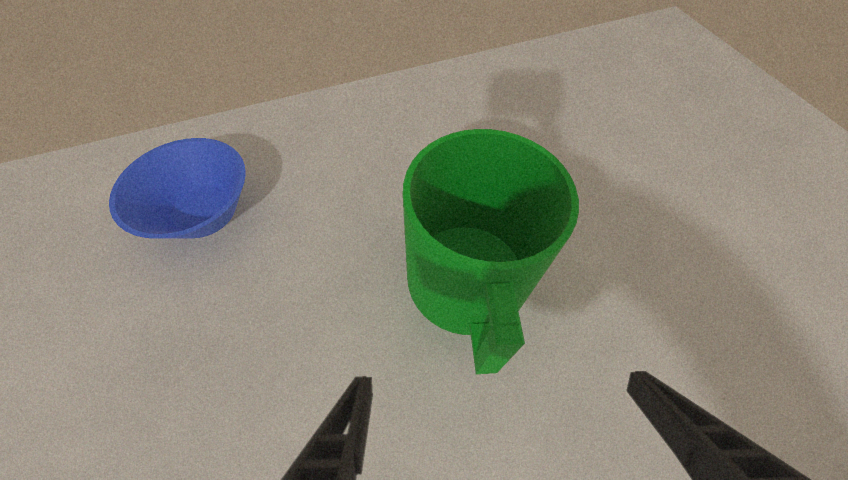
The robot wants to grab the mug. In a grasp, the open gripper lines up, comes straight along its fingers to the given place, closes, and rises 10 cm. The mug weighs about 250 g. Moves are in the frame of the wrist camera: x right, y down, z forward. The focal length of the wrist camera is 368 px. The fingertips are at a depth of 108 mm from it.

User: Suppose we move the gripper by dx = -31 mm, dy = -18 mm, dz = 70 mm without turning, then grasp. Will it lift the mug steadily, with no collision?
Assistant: No.

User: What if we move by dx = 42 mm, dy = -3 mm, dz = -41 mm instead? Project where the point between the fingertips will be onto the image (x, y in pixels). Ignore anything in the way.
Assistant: (782, 458)

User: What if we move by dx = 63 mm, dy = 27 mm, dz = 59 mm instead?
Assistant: (613, 392)

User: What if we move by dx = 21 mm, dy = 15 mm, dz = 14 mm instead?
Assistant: (555, 411)

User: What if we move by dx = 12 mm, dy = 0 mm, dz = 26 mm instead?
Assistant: (520, 355)

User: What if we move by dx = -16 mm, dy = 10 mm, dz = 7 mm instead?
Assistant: (446, 407)

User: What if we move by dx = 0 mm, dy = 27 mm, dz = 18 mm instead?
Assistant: (490, 442)

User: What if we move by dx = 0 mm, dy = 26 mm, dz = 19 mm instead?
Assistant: (489, 436)
